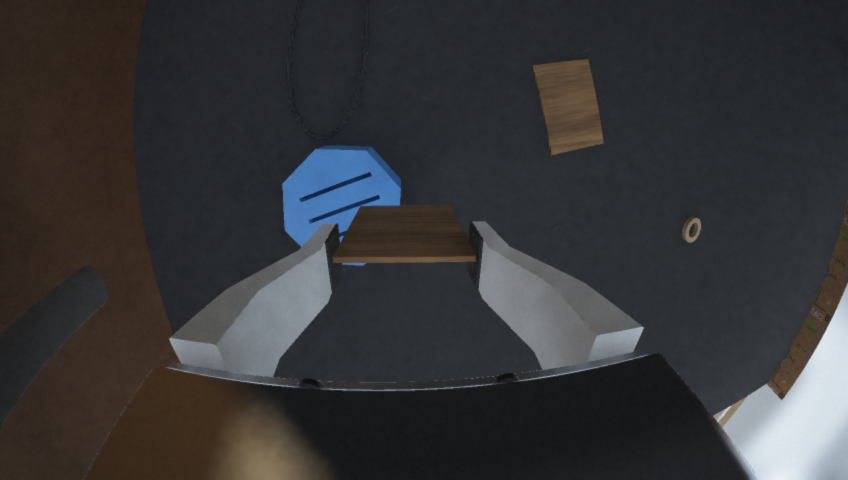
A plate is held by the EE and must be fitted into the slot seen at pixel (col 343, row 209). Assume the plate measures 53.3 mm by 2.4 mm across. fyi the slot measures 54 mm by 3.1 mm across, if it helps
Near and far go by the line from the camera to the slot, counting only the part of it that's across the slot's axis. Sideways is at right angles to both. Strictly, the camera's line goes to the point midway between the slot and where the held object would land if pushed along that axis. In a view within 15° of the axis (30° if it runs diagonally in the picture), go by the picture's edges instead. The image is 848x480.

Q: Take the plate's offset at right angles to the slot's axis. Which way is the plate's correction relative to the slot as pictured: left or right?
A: Left
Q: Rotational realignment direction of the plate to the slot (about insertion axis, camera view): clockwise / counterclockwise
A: counterclockwise
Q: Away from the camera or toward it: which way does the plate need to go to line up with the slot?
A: away
